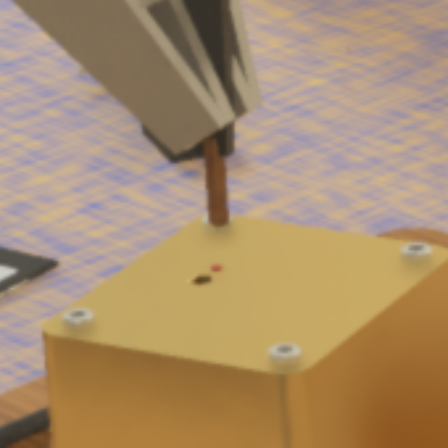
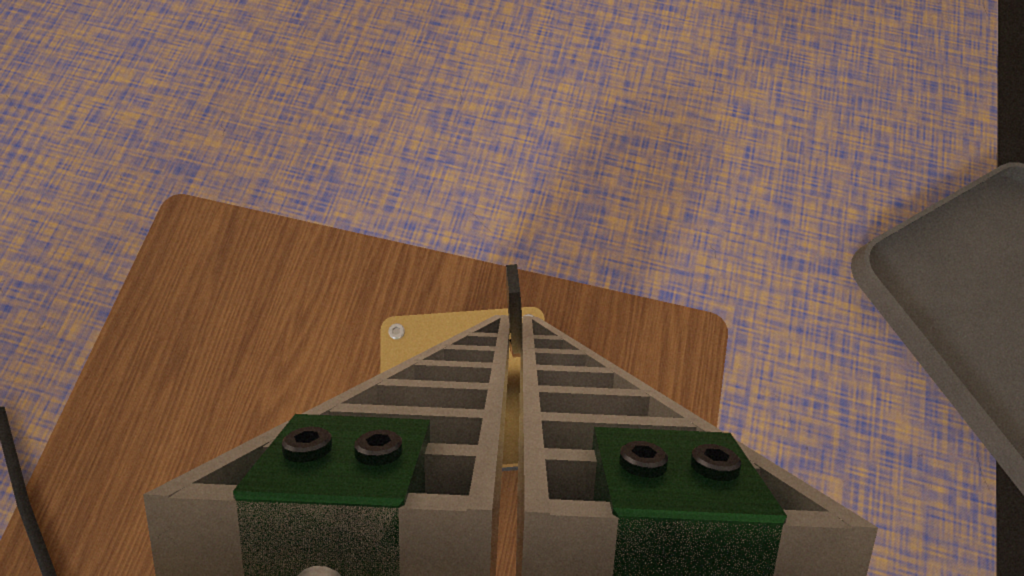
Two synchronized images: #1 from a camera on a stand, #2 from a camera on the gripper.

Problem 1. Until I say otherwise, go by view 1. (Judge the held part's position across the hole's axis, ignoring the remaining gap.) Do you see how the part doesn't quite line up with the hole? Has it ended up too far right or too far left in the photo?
It's ended up too far right.
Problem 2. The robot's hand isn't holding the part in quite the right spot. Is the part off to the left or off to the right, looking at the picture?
It's off to the right.
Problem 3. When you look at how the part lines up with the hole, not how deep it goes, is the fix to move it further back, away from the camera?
Yes
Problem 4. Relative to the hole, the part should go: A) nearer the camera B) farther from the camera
B
